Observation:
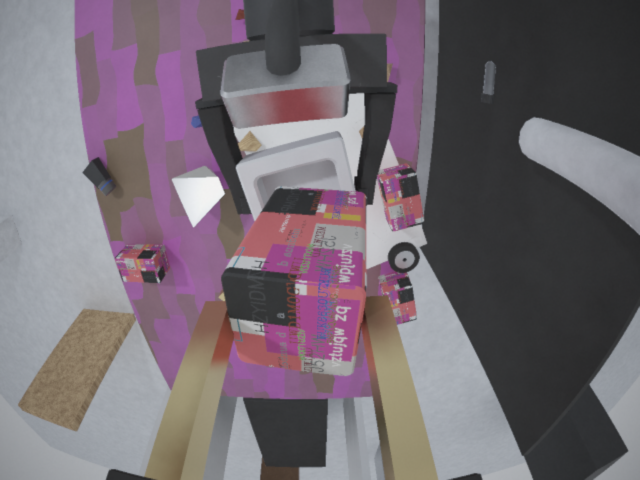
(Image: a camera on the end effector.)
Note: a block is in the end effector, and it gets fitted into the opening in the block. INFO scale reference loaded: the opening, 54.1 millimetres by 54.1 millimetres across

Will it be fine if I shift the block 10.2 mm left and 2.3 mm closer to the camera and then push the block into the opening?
No. Tilt the block's back end 8° right and 3° closer to the camera, pivoting on its tip. Twist it 16° counterclockwise, as seen from its back end. Then make that move, and slide it straight in.
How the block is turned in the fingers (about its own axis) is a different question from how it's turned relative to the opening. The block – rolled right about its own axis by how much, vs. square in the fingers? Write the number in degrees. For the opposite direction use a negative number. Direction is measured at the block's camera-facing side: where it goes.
4
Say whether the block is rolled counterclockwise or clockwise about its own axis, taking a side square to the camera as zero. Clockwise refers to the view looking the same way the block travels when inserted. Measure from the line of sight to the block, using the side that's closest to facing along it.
counterclockwise
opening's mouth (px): [303, 205]
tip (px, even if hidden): [319, 228]
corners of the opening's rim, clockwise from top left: [254, 179], [333, 159], [350, 231], [278, 247]
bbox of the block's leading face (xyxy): [276, 186, 365, 266]
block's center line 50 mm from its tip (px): [305, 280]
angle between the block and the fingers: 9°
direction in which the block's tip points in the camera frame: [0.12, -0.52, 0.85]
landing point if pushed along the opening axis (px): [318, 209]
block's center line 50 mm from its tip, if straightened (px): [320, 276]
